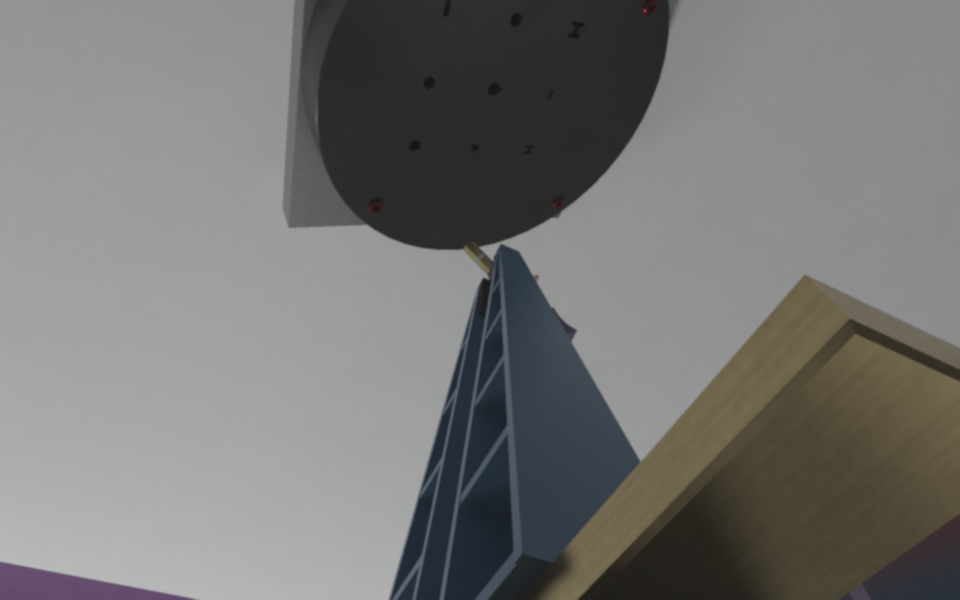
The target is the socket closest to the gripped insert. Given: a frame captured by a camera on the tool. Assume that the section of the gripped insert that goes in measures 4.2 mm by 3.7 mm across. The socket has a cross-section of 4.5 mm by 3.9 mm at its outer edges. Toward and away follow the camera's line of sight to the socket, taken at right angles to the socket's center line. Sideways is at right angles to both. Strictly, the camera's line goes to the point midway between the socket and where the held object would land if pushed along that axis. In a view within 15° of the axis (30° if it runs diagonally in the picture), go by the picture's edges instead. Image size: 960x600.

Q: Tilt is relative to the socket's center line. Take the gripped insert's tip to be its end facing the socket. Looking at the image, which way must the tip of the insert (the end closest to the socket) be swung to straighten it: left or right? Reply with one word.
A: right
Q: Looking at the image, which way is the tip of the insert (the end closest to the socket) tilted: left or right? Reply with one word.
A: left
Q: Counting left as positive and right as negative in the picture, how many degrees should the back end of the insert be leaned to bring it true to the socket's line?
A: 12°
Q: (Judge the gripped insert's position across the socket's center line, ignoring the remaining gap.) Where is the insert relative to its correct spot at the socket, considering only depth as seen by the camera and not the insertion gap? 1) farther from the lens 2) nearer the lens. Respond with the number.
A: 1
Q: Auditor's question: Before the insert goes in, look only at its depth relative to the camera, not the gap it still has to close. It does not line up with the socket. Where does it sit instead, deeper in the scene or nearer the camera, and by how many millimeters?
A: Deeper in the scene, 6.5 mm
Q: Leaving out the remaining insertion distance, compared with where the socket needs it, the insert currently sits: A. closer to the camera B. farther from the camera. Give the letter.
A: B
